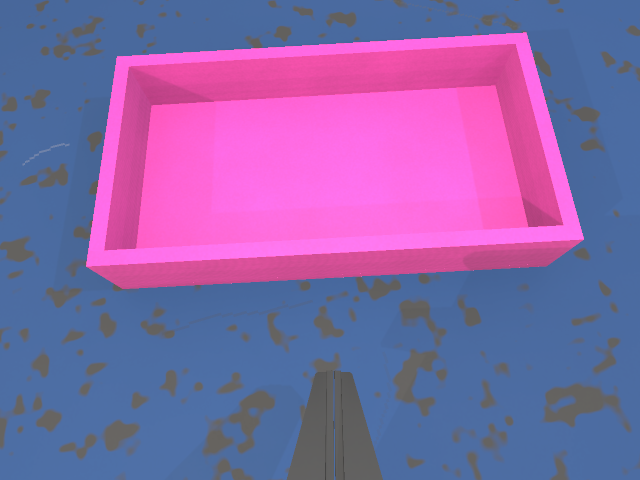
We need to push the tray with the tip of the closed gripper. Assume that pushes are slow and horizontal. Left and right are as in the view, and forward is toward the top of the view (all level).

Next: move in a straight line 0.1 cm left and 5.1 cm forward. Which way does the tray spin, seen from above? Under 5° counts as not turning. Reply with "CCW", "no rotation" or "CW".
no rotation

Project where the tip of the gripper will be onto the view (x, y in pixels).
(328, 186)

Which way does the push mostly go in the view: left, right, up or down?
up

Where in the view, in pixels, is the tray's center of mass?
(327, 165)
